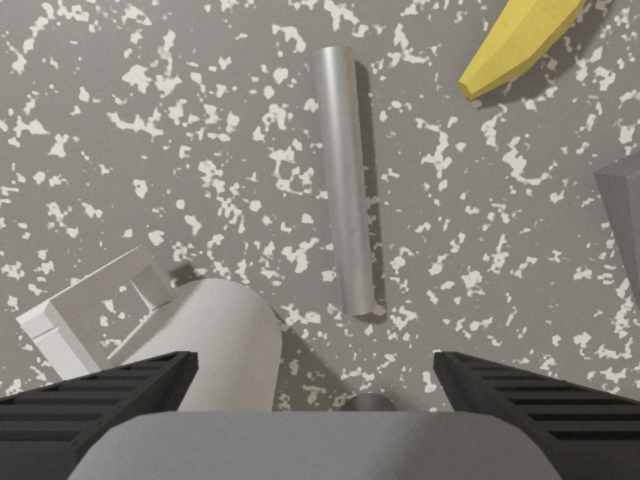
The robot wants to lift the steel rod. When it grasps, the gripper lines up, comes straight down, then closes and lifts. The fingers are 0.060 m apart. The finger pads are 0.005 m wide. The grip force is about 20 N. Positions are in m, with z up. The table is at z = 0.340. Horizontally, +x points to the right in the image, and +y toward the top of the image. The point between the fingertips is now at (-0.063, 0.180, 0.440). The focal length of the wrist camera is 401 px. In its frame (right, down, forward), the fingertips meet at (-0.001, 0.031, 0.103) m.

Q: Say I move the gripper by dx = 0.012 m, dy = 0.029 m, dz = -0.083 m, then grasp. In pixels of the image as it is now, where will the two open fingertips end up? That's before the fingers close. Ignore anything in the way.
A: (275, 200) and (411, 201)

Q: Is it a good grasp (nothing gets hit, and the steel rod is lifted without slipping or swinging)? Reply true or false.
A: false
